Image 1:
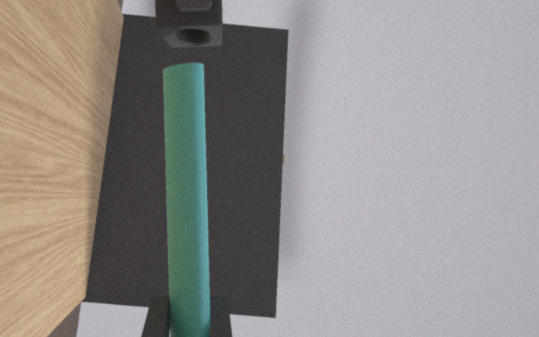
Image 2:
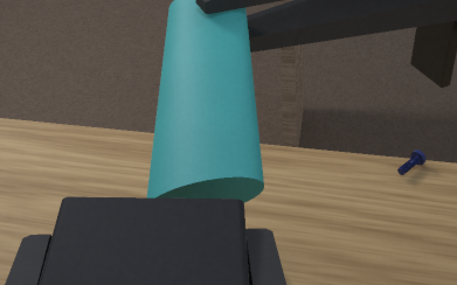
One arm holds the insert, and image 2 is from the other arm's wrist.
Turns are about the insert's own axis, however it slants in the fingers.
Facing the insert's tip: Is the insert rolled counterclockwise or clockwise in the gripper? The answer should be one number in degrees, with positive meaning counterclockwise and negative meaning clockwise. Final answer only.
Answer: +19
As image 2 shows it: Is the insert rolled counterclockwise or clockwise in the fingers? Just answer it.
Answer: counterclockwise
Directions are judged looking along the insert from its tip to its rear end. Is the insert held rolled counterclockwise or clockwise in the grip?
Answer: counterclockwise
